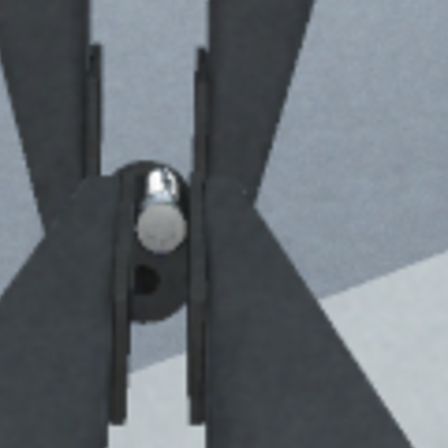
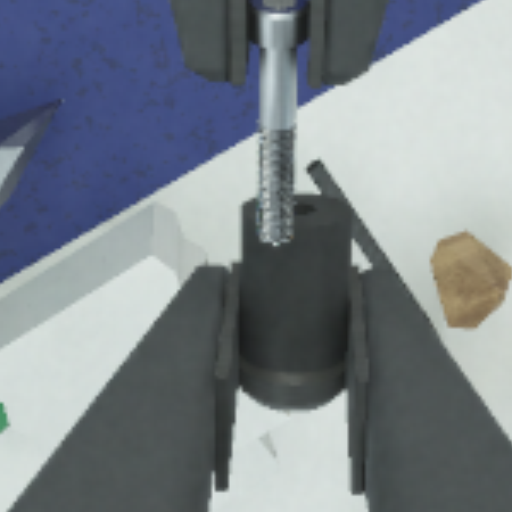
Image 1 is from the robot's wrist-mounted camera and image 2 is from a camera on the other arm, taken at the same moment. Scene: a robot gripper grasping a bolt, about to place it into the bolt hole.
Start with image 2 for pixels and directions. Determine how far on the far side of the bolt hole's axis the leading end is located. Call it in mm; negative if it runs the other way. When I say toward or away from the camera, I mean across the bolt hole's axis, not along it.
-15.4
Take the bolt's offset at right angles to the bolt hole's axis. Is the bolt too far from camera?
No
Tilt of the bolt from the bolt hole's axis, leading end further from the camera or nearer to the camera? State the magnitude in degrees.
Further, 17°
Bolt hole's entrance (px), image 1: (142, 280)
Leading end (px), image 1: (161, 184)
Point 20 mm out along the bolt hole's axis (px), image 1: (139, 365)
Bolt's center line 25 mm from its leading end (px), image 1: (161, 222)
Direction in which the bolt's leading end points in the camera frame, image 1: [-0.01, -0.06, 1.00]
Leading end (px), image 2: (276, 234)
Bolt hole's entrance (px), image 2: (296, 208)
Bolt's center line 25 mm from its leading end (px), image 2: (278, 31)
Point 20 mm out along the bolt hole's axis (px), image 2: (300, 44)
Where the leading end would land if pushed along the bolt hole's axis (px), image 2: (275, 251)
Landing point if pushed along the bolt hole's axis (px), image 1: (161, 177)
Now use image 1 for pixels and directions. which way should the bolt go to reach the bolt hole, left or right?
left
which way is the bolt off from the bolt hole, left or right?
right
